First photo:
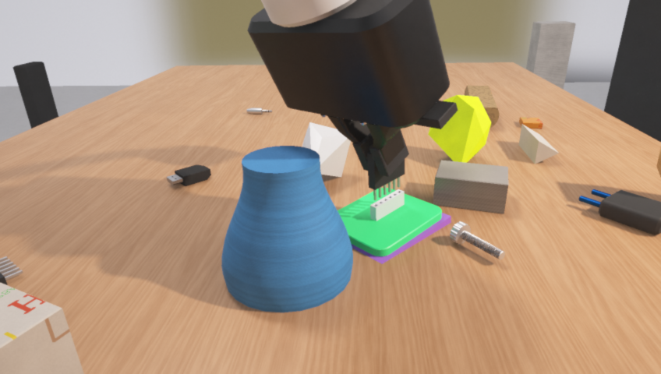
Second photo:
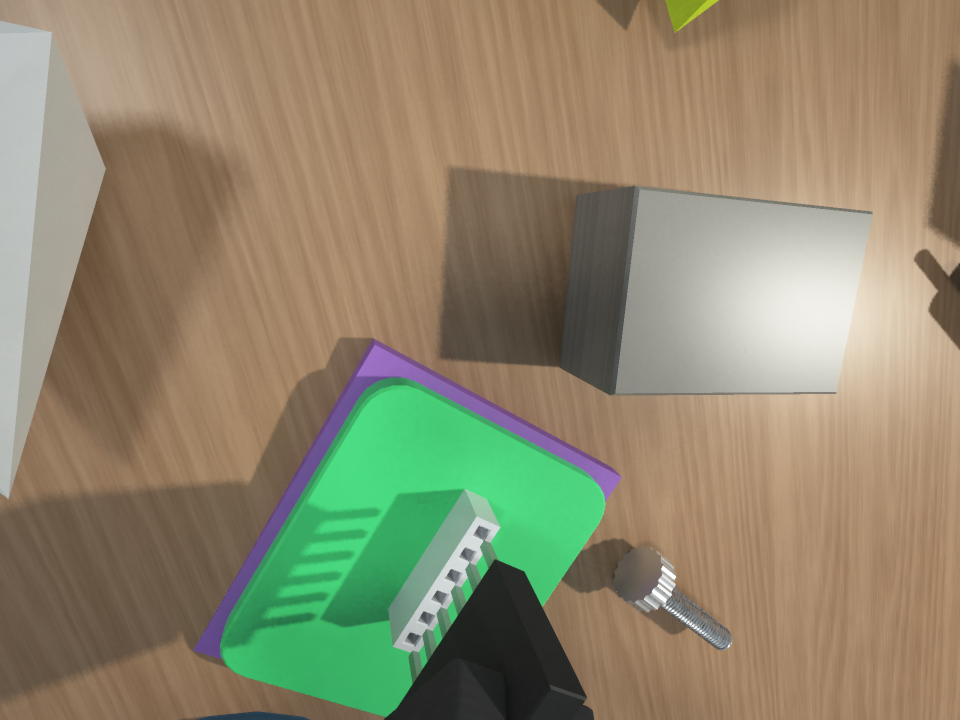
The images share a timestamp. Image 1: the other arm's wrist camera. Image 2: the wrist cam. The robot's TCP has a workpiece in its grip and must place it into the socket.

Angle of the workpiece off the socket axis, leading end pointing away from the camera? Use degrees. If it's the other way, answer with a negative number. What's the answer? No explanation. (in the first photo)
0

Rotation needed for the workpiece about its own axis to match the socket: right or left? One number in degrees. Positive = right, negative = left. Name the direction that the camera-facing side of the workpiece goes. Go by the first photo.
0

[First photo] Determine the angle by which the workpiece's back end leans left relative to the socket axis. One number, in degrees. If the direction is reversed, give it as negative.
0

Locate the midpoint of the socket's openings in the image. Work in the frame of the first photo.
(387, 198)

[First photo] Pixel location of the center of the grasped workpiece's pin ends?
(387, 193)

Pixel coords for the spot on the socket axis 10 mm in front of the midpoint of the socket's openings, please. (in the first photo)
(387, 185)

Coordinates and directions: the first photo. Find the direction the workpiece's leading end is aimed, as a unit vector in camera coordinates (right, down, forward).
[0.07, 0.89, 0.46]

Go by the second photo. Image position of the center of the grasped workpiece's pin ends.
(449, 600)

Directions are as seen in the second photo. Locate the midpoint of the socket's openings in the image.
(446, 587)

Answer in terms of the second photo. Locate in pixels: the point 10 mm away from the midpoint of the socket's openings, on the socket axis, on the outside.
(456, 624)

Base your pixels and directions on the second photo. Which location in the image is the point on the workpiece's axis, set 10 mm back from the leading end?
(460, 640)

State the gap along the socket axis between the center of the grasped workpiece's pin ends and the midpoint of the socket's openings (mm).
3.9

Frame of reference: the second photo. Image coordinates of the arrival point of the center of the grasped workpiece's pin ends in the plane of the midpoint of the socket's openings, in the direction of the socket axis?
(445, 587)

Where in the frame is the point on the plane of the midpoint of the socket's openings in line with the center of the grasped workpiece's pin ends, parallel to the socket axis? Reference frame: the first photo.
(387, 198)

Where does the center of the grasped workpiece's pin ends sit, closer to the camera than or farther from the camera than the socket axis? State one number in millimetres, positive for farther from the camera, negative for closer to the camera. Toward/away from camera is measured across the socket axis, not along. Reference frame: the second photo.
-0.1
